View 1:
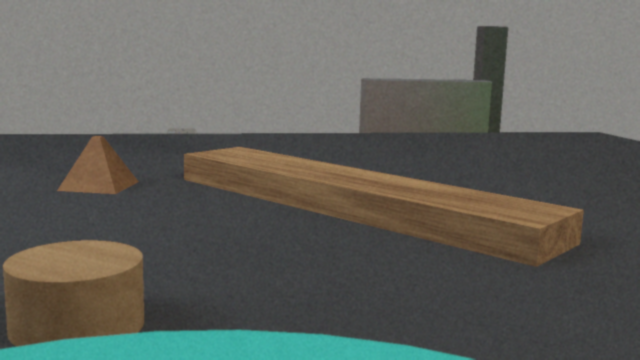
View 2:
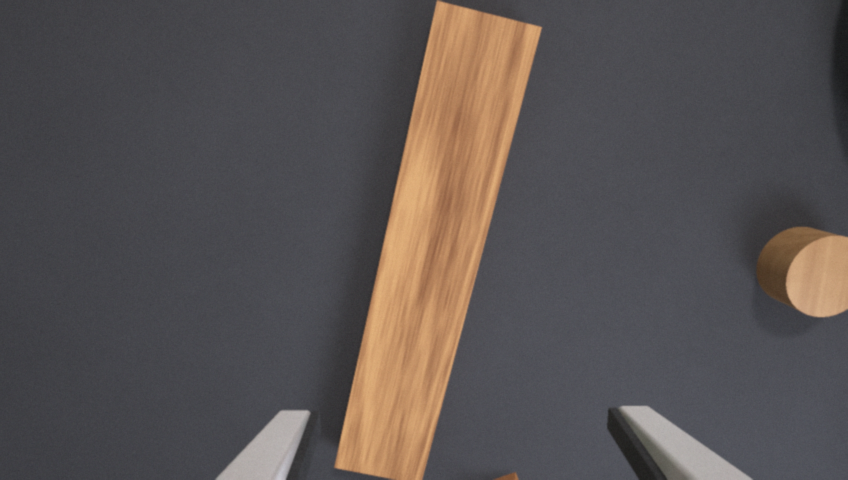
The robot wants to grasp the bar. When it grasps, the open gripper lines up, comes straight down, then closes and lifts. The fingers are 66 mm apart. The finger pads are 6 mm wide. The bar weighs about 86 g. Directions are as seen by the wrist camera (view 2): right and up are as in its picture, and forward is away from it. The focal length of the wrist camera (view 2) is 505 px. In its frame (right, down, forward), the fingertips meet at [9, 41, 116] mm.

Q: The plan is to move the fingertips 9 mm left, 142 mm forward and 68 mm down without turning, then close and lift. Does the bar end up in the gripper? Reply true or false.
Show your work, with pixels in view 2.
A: Open fingertips: [360, 455] and [489, 453]
Their height above the table: 4 mm
Way in: a finger hits the bar at [357, 465].
Answer: false

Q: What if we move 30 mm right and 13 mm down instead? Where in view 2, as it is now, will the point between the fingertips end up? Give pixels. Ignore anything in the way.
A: [594, 477]
